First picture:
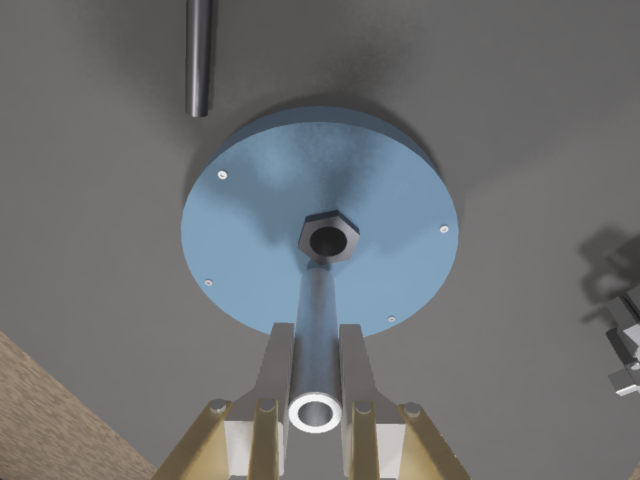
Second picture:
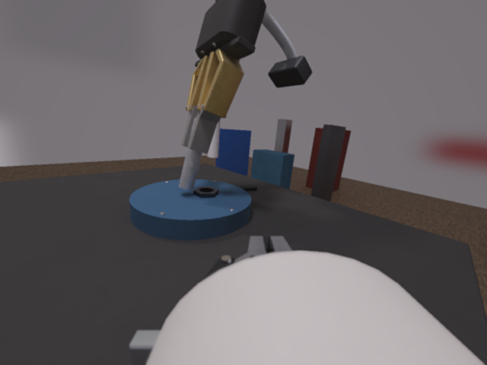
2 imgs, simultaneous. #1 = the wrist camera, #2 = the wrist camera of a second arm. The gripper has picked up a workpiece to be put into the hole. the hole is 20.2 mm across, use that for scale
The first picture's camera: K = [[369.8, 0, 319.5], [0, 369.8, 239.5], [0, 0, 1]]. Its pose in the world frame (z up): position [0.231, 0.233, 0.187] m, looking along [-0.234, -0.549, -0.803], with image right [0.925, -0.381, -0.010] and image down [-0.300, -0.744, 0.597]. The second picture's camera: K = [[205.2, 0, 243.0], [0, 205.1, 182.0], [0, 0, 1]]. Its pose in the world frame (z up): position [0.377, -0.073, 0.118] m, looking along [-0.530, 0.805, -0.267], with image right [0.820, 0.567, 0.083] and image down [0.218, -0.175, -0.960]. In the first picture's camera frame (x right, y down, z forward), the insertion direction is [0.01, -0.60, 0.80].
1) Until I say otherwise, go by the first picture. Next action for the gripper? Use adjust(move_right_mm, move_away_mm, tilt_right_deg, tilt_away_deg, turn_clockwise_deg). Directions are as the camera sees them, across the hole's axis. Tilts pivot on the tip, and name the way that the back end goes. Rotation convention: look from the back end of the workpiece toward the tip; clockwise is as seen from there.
adjust(6.0, -26.0, 0, 13, 0)
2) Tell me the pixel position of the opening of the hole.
(328, 242)
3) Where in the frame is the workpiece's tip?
(317, 282)
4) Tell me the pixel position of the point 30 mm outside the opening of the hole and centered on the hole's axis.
(328, 280)
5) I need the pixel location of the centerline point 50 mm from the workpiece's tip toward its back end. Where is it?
(316, 340)
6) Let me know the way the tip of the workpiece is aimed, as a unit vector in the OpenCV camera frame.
[0.00, -0.41, 0.91]
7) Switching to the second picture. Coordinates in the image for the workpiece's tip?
(186, 187)
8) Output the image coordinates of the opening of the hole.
(206, 190)
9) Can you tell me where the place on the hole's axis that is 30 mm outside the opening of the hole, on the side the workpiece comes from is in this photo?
(207, 168)
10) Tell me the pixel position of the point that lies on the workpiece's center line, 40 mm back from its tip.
(193, 158)
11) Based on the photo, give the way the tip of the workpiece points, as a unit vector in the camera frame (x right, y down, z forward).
[-0.27, 0.95, 0.15]
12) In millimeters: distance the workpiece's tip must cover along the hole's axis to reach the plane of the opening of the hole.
4.1 mm
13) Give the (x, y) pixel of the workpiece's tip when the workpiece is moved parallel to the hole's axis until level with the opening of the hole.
(186, 190)
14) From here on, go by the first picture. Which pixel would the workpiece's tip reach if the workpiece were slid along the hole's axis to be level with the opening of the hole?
(317, 278)
